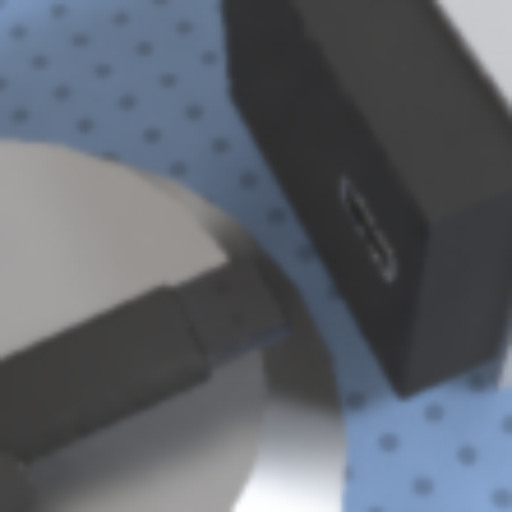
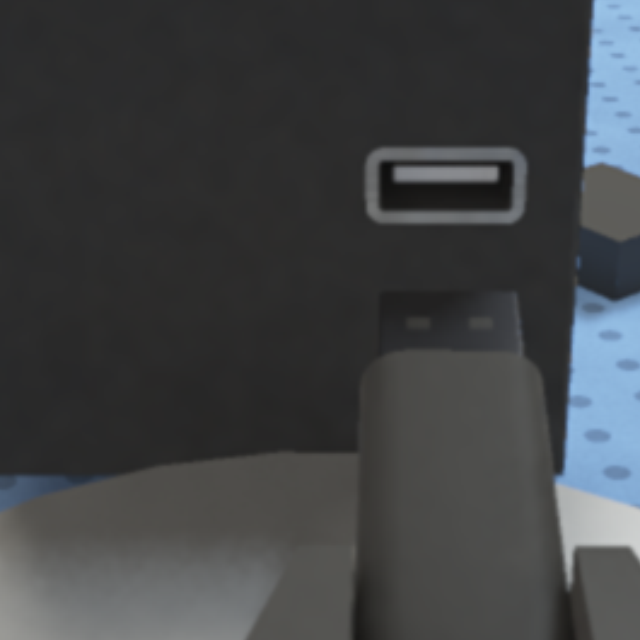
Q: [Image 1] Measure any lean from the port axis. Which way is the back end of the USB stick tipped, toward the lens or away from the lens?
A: Away from the lens
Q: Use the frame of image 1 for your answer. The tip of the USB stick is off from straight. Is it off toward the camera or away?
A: toward
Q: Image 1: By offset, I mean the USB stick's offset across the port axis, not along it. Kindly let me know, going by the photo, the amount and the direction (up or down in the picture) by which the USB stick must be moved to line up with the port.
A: Up, 2.7 mm
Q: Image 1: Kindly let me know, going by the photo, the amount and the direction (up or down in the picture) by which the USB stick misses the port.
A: Down, 2.7 mm
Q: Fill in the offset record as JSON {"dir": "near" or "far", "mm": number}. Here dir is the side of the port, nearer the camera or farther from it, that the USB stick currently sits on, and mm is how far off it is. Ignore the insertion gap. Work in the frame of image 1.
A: {"dir": "far", "mm": 5.7}
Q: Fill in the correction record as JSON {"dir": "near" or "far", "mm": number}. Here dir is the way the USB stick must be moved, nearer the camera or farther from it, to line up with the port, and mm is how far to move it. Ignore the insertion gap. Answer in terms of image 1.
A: {"dir": "near", "mm": 5.7}
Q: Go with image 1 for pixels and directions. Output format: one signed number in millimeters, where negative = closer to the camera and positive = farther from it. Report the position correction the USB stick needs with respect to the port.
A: -5.7
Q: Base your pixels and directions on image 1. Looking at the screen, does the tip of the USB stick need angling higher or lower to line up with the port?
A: Lower
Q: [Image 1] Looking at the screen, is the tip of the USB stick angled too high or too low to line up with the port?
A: Too high
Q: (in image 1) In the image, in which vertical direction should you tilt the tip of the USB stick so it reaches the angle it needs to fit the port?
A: Down
